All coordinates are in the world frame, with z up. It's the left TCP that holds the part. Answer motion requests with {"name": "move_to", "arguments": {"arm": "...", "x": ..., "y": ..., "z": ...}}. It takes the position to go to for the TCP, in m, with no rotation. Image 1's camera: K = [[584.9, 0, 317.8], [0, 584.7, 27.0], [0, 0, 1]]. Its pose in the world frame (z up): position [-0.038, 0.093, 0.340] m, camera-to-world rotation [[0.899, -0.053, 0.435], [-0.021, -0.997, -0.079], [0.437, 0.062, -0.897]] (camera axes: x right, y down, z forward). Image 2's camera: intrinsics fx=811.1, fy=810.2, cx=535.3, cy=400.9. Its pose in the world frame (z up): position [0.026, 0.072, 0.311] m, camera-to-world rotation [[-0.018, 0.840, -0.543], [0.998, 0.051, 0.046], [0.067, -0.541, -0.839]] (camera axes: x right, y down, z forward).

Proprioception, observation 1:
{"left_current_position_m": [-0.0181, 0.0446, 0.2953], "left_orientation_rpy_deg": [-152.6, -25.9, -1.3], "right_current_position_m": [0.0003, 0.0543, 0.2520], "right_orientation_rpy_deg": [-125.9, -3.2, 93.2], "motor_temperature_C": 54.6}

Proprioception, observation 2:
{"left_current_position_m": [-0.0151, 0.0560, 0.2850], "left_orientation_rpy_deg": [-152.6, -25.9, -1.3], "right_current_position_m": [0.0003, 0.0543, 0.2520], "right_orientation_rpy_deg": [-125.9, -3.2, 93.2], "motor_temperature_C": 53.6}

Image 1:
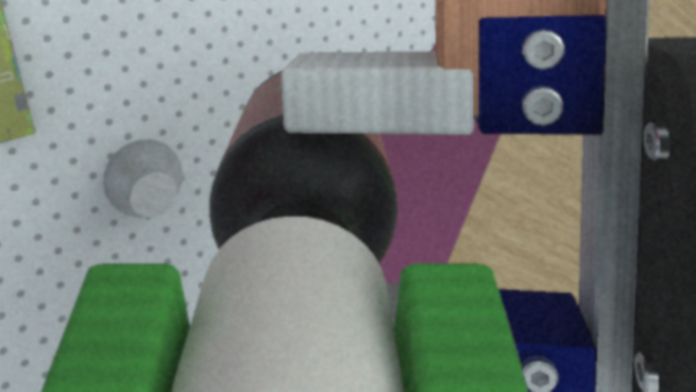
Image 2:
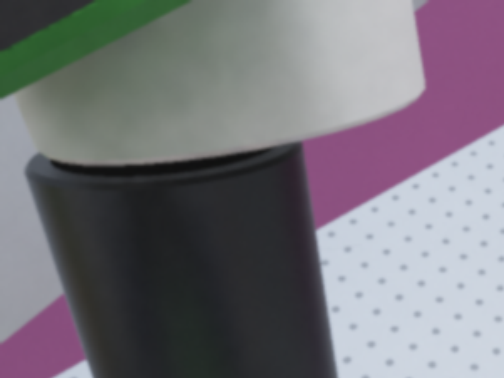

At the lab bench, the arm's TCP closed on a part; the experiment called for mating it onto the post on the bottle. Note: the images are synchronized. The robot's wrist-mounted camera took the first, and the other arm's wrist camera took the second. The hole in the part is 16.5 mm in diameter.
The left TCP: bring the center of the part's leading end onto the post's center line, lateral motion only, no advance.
{"name": "move_to", "arguments": {"arm": "left", "x": -0.0150, "y": 0.0514, "z": 0.2847}}
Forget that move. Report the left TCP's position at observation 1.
[-0.0181, 0.0446, 0.2953]
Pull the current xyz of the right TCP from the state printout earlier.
[0.0003, 0.0543, 0.2520]
